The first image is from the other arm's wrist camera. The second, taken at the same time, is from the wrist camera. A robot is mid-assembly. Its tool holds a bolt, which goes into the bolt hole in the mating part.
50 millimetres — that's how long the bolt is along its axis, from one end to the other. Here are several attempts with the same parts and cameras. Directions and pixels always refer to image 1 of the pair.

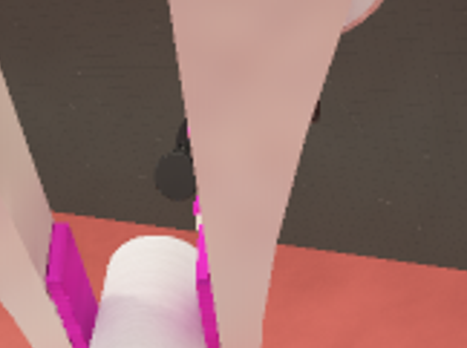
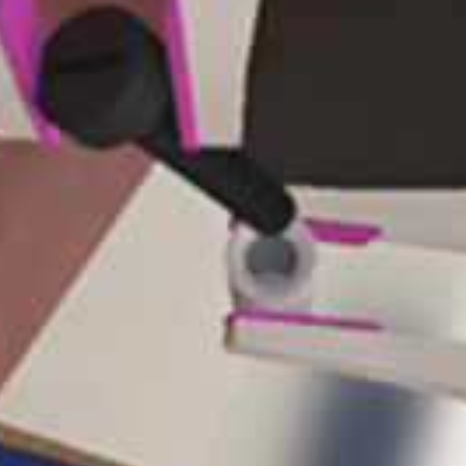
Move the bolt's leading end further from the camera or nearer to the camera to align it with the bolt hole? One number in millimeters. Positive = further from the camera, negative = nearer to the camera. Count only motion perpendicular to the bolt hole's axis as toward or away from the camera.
0.3
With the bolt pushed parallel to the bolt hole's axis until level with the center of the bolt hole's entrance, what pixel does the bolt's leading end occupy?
x=158, y=278
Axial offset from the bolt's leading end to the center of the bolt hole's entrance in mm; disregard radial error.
27.1 mm

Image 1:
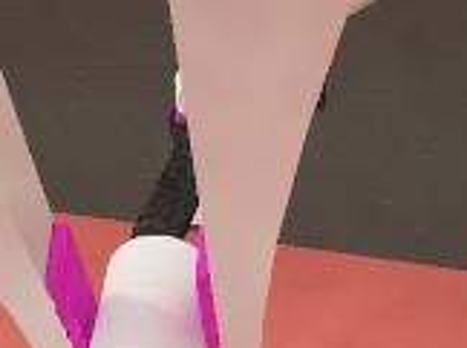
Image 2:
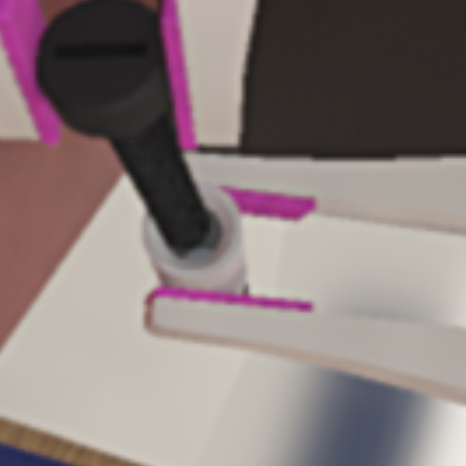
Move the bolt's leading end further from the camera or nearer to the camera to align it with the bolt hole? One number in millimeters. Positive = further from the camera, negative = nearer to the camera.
-0.6
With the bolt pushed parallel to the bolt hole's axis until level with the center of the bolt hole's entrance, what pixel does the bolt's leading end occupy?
x=147, y=281
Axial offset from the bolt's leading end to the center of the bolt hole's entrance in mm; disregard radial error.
8.8 mm

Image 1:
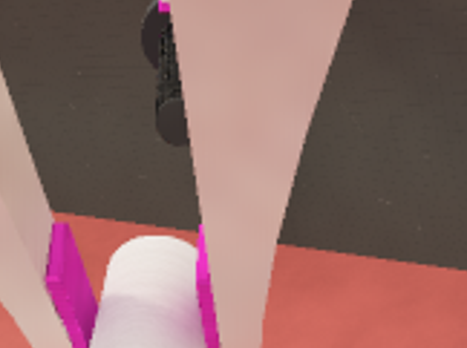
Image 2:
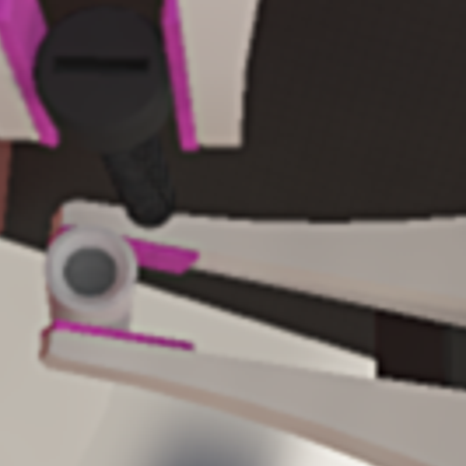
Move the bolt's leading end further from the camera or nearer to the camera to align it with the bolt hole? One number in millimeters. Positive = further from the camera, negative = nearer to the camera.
9.0
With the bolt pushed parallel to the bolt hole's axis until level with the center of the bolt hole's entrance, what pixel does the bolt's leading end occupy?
x=160, y=229
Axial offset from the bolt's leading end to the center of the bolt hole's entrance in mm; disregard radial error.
28.6 mm

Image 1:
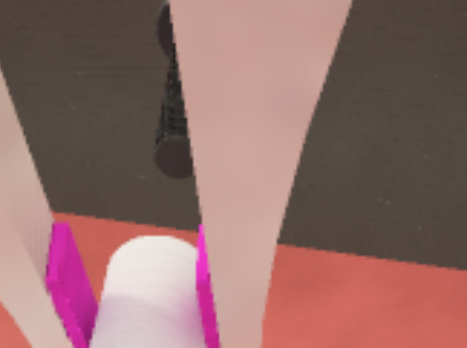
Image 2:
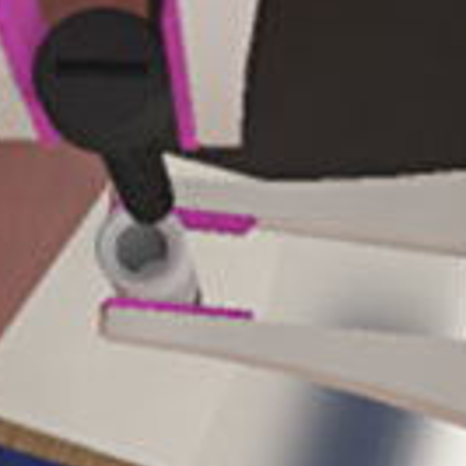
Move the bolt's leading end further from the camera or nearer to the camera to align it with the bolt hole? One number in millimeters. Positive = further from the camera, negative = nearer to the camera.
4.3
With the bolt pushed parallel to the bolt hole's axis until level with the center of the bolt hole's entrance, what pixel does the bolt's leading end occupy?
x=160, y=256
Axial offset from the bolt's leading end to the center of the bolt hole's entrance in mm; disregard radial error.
25.9 mm
